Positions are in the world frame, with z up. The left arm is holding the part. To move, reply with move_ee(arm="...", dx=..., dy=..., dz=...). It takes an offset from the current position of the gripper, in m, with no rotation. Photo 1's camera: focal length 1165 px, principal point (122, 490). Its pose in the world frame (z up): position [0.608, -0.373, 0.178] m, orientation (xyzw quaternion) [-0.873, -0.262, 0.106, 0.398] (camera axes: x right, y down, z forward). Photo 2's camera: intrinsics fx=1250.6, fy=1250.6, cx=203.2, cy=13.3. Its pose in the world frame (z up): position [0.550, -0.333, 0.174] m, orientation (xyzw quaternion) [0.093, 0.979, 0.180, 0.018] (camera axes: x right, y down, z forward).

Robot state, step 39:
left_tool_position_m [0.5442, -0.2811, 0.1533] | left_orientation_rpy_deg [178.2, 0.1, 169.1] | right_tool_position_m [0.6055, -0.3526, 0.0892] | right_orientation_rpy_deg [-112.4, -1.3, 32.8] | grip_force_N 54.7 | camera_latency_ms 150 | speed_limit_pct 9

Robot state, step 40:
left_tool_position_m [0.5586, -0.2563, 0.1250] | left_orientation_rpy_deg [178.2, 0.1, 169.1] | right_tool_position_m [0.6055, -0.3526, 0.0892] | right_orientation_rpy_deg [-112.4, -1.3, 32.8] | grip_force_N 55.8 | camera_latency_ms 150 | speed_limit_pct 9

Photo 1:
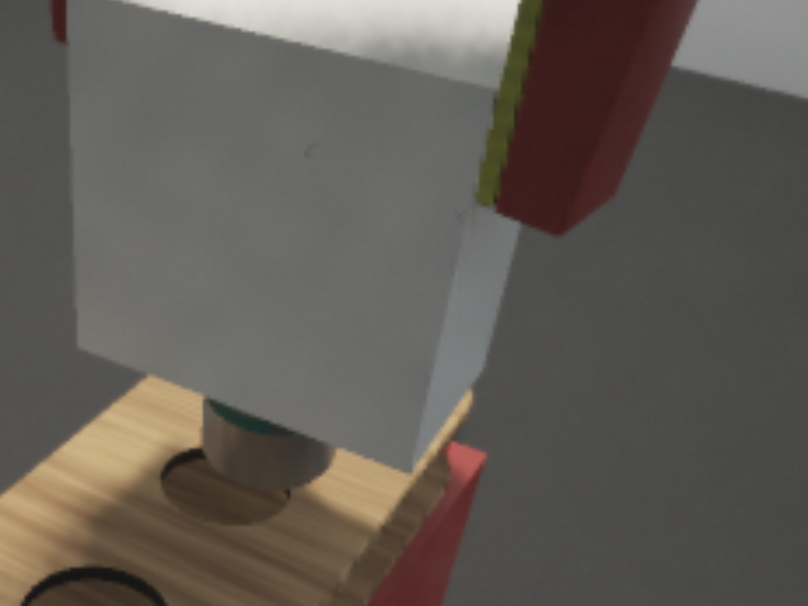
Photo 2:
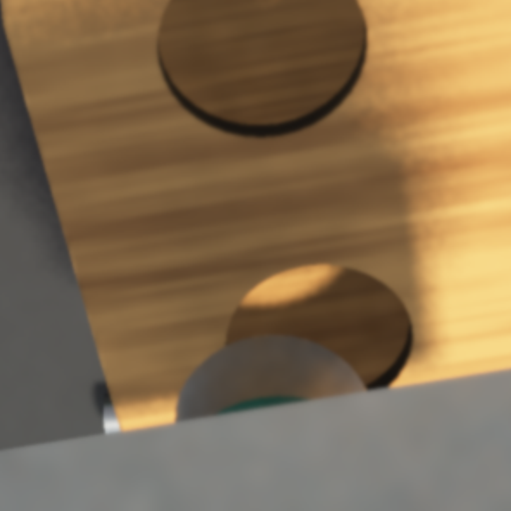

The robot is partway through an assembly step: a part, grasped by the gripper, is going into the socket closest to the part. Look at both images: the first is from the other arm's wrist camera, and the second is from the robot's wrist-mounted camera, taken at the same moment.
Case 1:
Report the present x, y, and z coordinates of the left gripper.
[0.5586, -0.2563, 0.1250]
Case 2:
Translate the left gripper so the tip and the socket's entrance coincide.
move_ee(arm="left", dx=-0.0055, dy=-0.0011, dz=-0.0087)
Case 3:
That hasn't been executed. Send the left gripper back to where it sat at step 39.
move_ee(arm="left", dx=-0.0144, dy=-0.0248, dz=0.0283)
